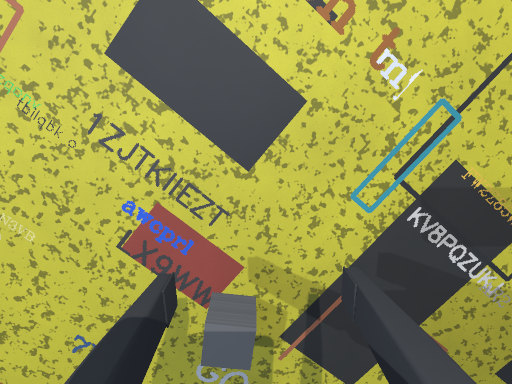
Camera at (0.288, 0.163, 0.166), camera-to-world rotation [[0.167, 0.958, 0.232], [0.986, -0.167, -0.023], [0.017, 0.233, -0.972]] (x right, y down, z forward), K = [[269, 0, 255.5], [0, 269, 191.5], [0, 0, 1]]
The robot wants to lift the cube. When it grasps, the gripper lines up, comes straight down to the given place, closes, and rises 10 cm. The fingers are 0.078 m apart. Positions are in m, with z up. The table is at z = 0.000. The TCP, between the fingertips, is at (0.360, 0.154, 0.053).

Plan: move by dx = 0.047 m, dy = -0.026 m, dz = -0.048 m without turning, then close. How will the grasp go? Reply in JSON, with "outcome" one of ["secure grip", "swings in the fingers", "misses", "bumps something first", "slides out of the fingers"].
{"outcome": "secure grip"}

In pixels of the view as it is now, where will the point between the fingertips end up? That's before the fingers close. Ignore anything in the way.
(231, 312)

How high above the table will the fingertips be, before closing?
0.005 m

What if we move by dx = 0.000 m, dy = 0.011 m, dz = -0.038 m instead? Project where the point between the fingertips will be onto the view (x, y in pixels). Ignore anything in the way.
(274, 247)

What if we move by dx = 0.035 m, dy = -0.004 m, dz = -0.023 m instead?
(261, 316)

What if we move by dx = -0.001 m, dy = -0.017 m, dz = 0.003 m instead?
(222, 292)

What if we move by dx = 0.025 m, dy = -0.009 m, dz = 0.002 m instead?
(249, 336)
